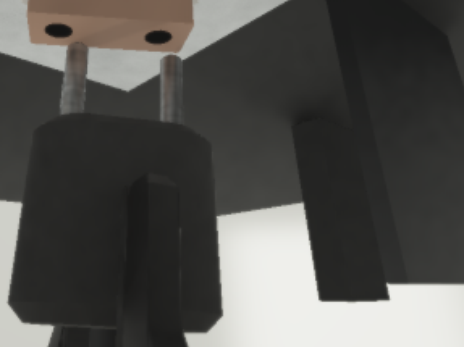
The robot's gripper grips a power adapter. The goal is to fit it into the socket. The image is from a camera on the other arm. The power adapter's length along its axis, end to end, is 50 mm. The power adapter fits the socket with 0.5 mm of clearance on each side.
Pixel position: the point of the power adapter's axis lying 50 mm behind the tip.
(113, 326)
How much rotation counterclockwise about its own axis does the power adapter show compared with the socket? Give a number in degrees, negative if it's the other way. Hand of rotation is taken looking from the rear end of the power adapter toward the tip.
-1.8
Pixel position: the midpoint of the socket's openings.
(109, 34)
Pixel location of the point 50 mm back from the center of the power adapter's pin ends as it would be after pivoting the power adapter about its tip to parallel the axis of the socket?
(125, 325)
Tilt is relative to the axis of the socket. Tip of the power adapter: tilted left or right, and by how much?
Right by 2.2°
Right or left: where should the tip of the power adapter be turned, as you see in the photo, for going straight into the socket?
left
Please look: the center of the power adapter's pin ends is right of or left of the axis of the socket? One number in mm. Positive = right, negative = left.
3.2
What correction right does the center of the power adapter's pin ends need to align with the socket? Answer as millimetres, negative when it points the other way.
-3.2
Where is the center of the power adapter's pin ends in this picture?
(125, 53)
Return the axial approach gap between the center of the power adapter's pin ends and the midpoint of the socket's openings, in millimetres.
0.9 mm
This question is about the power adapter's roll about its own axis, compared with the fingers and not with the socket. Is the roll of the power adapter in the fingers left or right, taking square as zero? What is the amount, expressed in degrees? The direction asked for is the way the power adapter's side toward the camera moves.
Left, 12.4°
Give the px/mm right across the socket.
5.3
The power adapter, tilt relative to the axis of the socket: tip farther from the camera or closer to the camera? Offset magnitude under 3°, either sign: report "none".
Farther
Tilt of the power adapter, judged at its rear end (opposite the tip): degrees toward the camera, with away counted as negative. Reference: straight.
7.6°
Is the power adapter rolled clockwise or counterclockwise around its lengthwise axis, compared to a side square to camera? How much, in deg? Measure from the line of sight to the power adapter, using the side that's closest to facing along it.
Clockwise, 8.5°
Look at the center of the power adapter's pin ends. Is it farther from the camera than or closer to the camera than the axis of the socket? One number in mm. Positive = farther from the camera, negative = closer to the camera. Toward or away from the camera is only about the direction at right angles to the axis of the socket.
5.9
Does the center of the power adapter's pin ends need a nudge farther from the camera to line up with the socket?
No
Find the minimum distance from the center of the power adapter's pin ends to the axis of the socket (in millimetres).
6.7 mm
